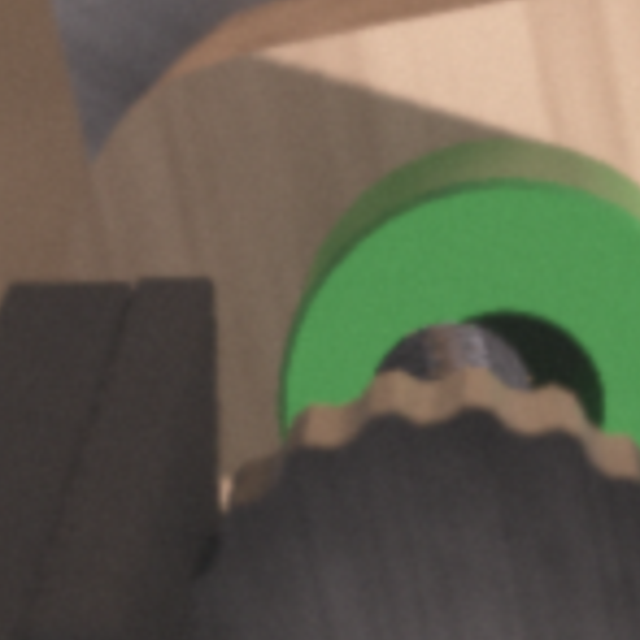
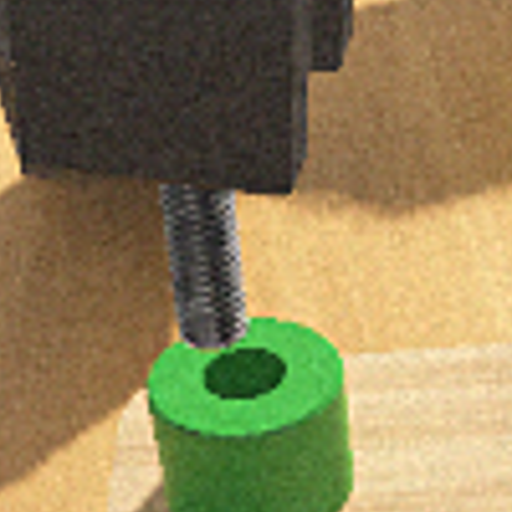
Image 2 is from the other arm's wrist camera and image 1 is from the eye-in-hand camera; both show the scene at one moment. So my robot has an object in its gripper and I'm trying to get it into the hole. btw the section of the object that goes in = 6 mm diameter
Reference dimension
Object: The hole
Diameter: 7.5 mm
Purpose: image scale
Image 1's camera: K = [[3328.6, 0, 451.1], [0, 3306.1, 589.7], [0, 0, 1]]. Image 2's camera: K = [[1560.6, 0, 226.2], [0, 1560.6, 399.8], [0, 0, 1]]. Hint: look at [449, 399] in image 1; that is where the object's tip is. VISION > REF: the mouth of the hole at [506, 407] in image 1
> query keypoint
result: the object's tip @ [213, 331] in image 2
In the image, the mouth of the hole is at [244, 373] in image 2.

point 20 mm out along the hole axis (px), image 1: [508, 527]
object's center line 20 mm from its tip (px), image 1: [449, 541]
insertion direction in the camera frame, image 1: [0.01, -0.25, 0.97]
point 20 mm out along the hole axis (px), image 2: [215, 174]
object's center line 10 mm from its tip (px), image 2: [201, 230]
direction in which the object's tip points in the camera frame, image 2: [0.09, 0.79, 0.61]
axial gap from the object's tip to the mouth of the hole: 5.9 mm
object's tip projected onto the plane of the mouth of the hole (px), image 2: [222, 387]
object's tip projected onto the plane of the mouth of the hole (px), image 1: [451, 369]

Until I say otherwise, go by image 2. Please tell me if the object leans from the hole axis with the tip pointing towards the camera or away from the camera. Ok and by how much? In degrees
0°

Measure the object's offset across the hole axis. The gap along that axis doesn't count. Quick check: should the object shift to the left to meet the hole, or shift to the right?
It should shift to the right.

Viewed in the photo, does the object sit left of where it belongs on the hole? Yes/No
Yes

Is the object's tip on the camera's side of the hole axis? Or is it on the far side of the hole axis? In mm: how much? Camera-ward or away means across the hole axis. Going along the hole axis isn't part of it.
1.5 mm to the camera's side

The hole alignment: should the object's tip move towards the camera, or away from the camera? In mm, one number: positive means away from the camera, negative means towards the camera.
1.5
